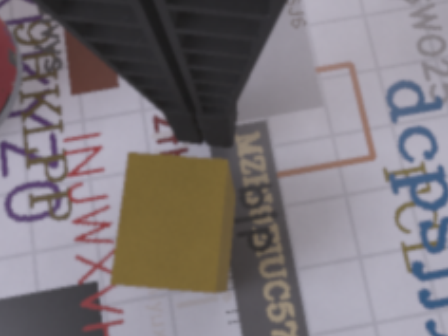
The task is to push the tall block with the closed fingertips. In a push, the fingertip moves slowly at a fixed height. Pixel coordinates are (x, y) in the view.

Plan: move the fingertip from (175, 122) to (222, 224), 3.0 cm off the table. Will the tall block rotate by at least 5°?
Yes
